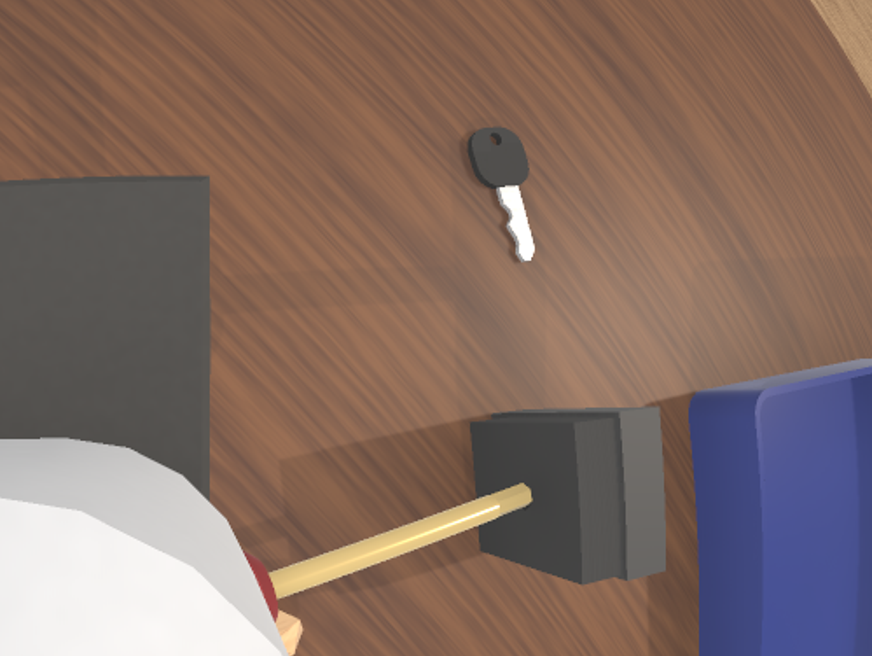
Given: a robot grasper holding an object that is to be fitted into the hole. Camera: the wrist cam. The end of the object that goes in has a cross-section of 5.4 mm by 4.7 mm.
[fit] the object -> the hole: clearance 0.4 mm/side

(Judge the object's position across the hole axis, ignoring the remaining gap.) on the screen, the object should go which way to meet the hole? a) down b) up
a
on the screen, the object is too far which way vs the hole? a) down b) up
b
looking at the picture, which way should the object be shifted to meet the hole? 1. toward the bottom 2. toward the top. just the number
1
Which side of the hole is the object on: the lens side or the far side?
the lens side
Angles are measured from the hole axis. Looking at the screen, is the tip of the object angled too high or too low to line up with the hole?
Too high
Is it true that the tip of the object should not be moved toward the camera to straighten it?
No
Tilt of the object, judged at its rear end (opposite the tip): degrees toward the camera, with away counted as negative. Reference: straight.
5°
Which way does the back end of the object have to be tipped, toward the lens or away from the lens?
Away from the lens
